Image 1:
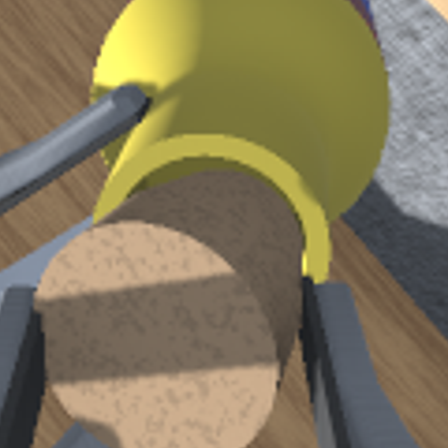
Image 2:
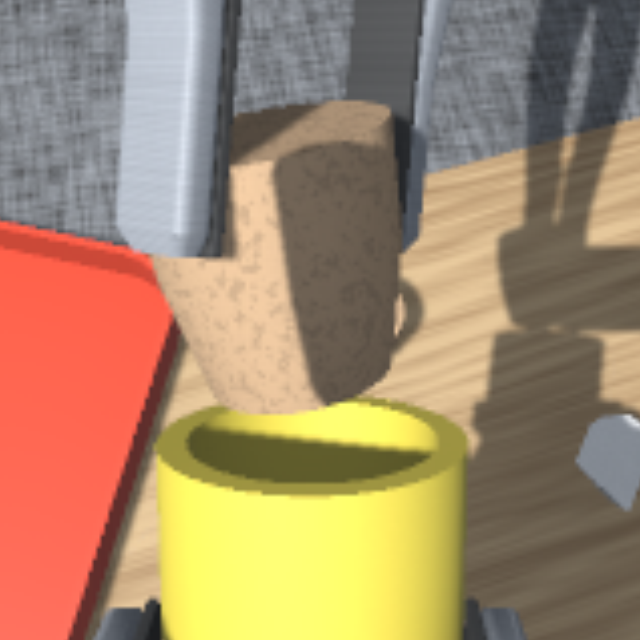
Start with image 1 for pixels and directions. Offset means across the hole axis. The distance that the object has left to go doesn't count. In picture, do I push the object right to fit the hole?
No
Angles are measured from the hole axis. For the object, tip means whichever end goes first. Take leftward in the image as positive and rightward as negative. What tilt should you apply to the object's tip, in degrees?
13°
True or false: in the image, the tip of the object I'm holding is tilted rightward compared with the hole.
True
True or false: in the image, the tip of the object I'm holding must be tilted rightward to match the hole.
False
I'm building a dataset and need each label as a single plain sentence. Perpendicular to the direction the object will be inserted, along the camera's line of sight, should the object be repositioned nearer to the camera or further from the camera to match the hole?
It should be repositioned further from the camera.
